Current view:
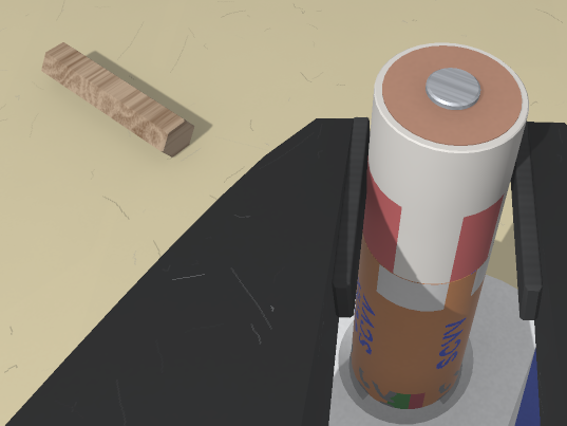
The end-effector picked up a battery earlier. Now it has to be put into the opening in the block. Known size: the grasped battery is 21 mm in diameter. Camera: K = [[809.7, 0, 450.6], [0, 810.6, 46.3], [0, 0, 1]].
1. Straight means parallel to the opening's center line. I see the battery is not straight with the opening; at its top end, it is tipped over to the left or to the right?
It is tipped to the right.
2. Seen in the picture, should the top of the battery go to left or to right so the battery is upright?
left
